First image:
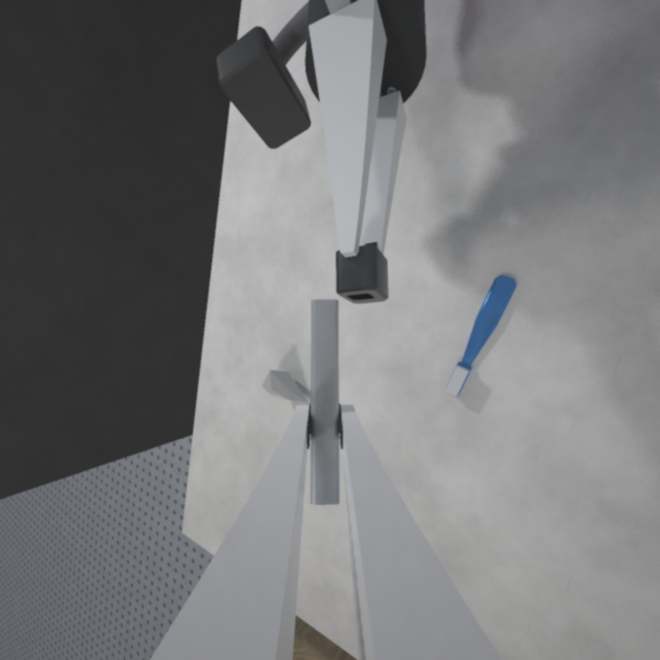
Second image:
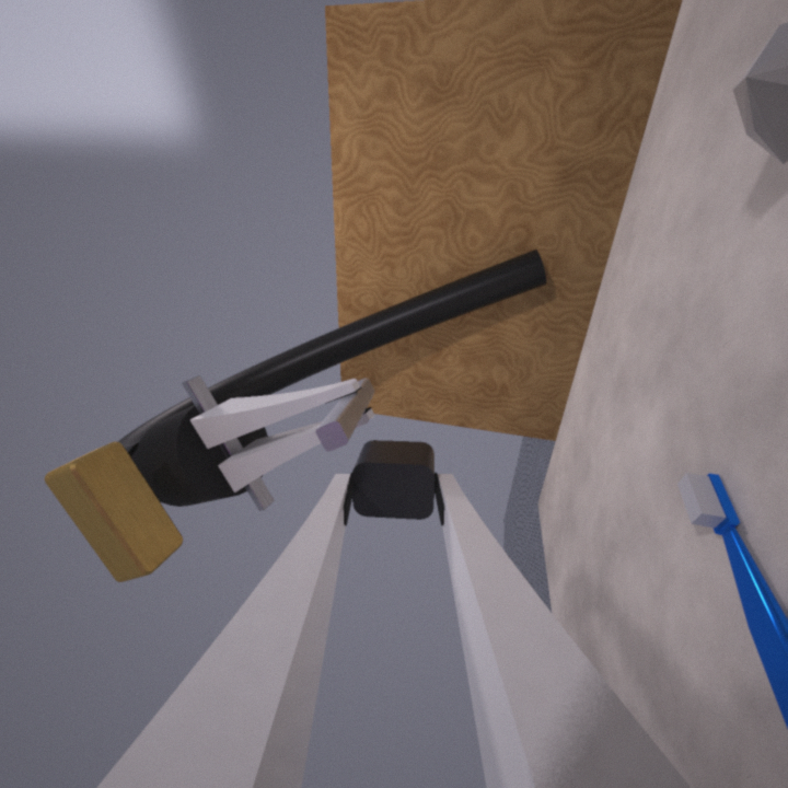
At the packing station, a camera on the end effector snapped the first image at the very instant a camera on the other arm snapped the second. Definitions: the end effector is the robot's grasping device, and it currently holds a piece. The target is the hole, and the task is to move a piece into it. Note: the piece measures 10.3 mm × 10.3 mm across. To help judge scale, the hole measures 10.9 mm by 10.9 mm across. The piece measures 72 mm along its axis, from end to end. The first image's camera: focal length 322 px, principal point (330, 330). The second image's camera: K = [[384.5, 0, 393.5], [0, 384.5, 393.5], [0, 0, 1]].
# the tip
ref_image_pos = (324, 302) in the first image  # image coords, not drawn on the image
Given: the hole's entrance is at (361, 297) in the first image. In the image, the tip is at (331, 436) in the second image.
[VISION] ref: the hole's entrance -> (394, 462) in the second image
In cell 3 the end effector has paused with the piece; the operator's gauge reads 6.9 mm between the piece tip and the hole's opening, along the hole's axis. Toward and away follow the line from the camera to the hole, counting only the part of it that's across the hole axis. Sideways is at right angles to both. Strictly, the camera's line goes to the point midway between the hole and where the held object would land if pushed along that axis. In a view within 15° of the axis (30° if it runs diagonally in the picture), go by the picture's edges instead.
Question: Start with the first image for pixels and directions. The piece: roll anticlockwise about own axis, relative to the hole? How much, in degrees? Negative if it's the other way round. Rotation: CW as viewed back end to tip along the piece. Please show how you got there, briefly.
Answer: Across its tip, its midline runs from (311, 302) to (338, 302)
Matched to the hole, that would run from (313, 303) to (337, 301)
So it's rolled about 25° clockwise
Answer: -25

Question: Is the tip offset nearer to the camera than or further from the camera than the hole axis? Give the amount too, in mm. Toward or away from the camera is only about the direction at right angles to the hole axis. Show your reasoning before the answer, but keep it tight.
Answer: The first image: tip at (324, 302), hole at (361, 297)
The second image: tip at (331, 436), hole at (394, 462)
Let g be the gap along the axis, d the offset away from the first image's camera, and s the offset to the right in the first image
s ≈ -15.1 mm
In the first image it looks 1.7 mm out along the axis: 0.97 g + 0.24 d + 0.01 s = 1.7
In the second image it looks -25.0 mm across the axis (right is positive): 0.84 d + 0.54 s = -25.0
Solving: g = 6.9 mm, d = -20.1 mm
Answer: nearer, 20.1 mm

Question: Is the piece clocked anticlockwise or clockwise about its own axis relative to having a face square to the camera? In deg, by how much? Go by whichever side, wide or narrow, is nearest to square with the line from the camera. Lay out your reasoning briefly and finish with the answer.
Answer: Across its tip, its midline runs from (311, 302) to (338, 302)
Square to the camera, that would run from (311, 302) to (338, 302)
So it's rolled about 0°
Answer: 0°
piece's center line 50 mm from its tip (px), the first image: (324, 436)
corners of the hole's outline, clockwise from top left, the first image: (345, 295), (368, 292), (376, 298), (353, 300)
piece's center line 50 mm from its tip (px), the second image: (356, 399)
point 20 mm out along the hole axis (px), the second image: (398, 441)
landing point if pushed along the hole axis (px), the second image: (327, 443)
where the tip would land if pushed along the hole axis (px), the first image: (324, 285)
